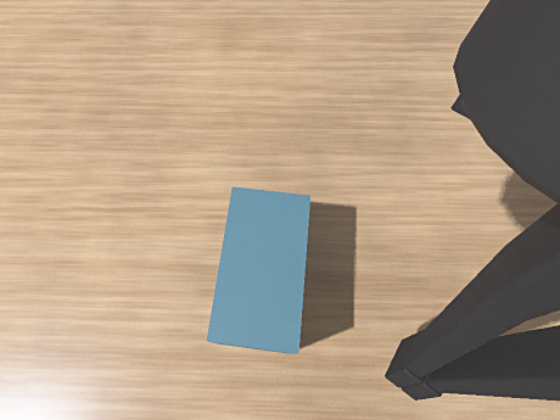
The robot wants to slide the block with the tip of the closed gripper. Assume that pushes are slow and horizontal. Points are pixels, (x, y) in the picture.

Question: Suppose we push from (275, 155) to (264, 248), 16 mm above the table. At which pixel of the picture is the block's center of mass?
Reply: (261, 274)

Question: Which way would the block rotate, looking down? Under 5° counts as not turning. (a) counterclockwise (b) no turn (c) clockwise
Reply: b
